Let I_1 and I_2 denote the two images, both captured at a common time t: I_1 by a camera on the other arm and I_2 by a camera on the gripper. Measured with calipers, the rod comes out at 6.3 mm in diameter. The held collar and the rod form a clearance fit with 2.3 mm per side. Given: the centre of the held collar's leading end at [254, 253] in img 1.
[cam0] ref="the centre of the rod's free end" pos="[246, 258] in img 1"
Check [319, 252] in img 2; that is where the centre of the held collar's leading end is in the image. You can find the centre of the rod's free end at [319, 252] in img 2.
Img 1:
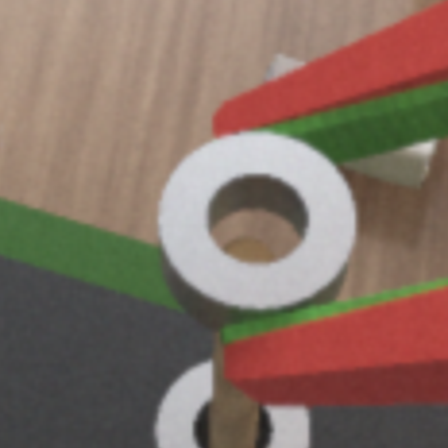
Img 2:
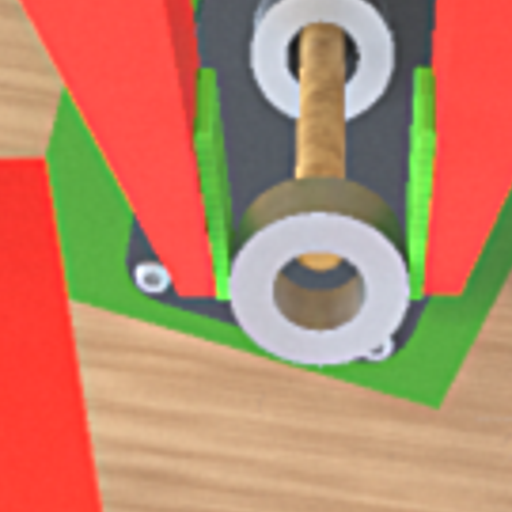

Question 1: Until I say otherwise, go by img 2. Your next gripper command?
It's lined up and straight, so push it straight on.
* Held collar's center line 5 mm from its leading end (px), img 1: [256, 233]
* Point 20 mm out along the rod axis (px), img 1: [252, 171]
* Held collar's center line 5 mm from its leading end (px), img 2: [319, 275]
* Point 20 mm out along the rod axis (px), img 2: [318, 350]
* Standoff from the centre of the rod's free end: 1.3 mm
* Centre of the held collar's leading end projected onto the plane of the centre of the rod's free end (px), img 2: [319, 246]
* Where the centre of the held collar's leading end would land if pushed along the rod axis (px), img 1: [253, 259]
